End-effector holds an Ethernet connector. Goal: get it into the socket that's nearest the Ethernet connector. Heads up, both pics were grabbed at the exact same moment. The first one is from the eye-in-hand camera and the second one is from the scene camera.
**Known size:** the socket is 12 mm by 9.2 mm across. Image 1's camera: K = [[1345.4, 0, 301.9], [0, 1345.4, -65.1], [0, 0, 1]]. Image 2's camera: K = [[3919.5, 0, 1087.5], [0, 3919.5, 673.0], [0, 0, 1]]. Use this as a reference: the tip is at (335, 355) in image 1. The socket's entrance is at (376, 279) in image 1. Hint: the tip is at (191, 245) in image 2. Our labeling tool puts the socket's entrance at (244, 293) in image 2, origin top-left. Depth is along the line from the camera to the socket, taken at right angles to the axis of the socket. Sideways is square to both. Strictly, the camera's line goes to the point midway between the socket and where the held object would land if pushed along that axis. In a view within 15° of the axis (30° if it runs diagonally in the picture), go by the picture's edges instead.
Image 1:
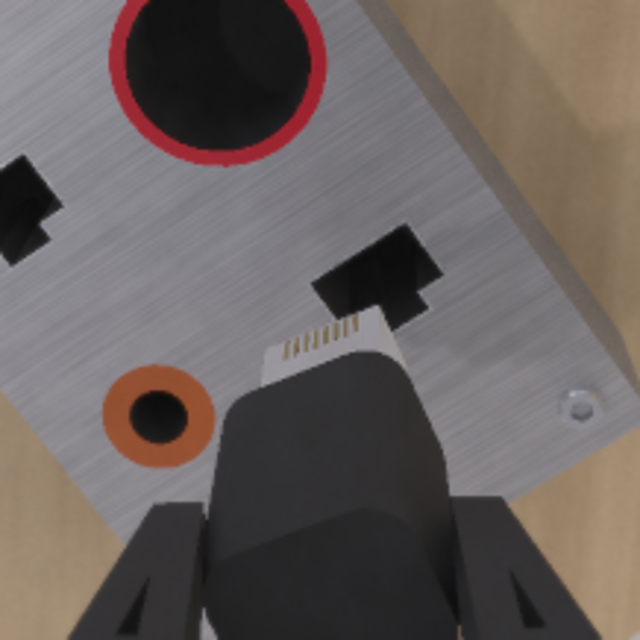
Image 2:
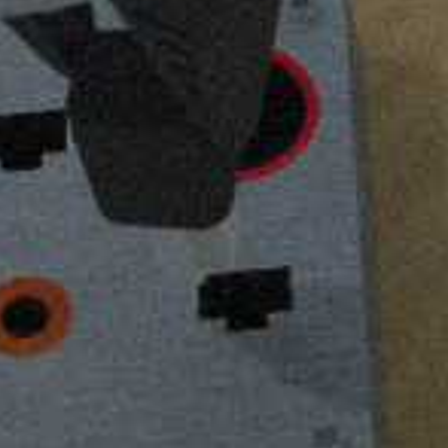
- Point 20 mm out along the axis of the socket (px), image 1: (378, 379)
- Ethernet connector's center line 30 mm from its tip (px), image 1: (331, 558)
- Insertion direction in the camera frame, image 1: [0.05, -0.19, 0.98]
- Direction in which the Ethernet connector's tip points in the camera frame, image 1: [0.03, -0.18, 0.98]
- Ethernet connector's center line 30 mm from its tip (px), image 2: (147, 110)
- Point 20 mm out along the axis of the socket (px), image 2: (216, 208)
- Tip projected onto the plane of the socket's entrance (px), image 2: (209, 294)
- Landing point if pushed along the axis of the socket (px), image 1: (338, 299)
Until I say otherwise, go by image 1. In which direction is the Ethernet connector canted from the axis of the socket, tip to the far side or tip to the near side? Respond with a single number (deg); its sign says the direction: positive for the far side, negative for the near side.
0
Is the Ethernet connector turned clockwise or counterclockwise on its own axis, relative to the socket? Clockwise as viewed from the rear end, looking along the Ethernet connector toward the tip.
Clockwise
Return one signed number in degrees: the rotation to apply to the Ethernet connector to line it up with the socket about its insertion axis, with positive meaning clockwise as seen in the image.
-11
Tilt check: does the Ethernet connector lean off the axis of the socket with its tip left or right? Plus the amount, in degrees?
Left, 1°
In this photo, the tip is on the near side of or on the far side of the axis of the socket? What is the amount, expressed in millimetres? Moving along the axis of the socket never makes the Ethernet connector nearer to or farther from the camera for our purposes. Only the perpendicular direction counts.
Far side, 2.3 mm
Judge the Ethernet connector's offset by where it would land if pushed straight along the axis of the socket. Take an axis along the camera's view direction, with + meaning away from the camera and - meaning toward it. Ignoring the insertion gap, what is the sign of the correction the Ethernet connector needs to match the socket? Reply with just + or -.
-
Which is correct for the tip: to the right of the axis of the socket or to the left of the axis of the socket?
Left
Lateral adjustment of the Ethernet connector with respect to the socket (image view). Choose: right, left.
Right
